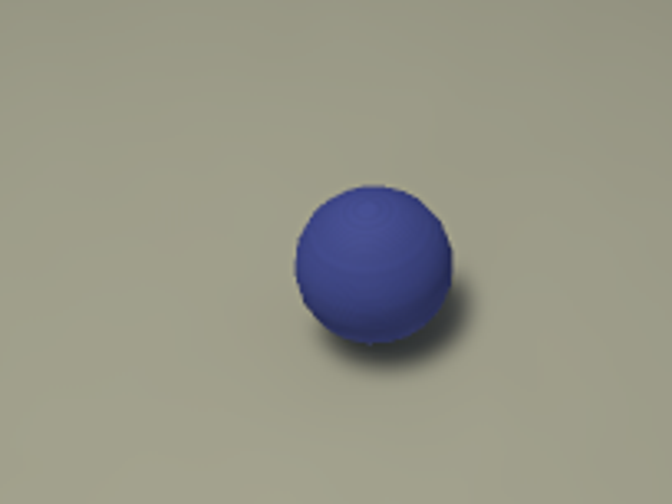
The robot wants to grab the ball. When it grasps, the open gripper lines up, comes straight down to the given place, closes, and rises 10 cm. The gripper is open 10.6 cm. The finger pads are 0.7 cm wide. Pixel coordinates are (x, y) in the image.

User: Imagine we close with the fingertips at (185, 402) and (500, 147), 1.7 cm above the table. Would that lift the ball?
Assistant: Yes
